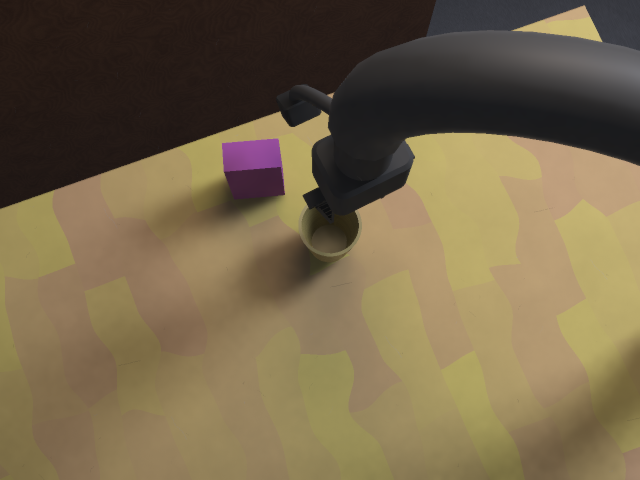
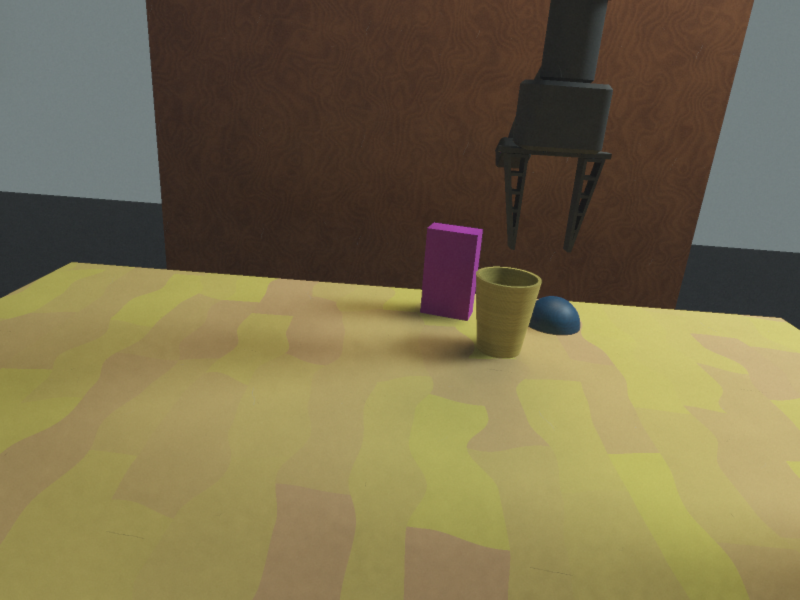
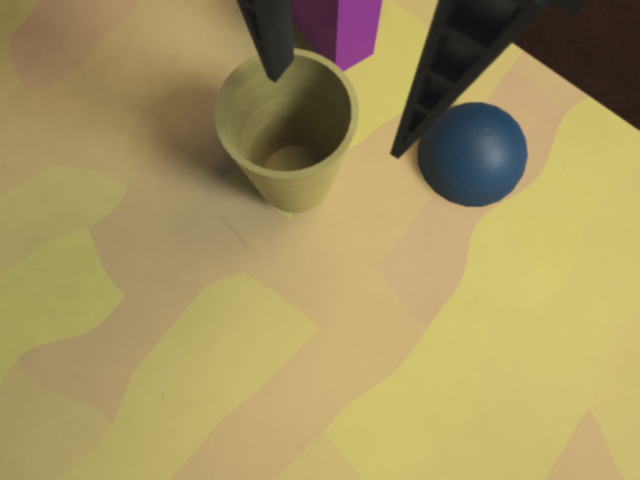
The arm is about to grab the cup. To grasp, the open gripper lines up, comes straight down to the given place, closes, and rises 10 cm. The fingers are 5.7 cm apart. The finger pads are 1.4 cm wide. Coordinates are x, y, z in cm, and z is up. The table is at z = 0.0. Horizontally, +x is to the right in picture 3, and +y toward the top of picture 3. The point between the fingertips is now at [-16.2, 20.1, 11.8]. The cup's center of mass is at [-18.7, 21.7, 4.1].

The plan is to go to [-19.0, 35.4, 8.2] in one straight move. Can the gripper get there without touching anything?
No
